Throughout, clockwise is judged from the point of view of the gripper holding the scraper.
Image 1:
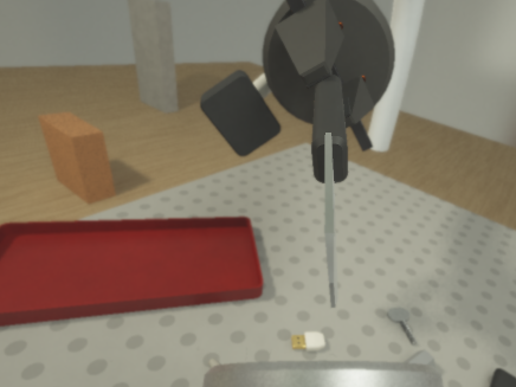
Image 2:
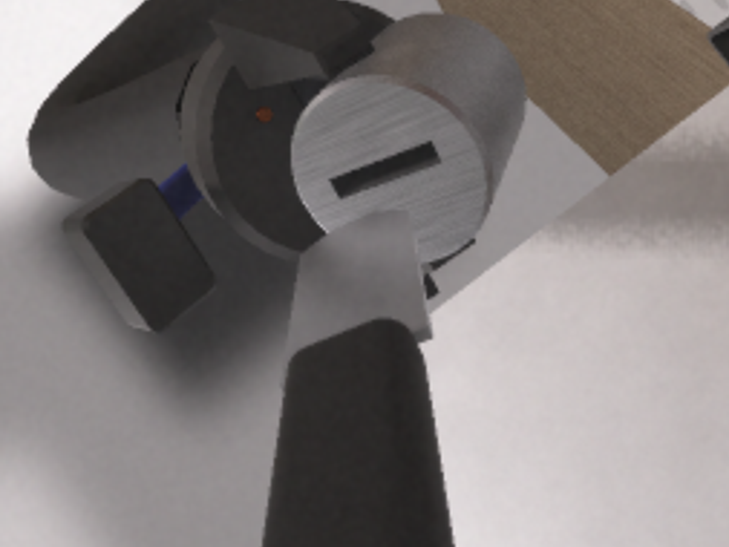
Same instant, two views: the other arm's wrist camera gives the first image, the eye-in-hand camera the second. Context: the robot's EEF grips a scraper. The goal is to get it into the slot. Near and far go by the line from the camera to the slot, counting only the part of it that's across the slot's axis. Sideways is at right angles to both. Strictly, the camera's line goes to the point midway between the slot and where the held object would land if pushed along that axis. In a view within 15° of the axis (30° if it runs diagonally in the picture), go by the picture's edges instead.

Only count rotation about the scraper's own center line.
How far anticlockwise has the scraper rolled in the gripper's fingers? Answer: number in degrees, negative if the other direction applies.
24
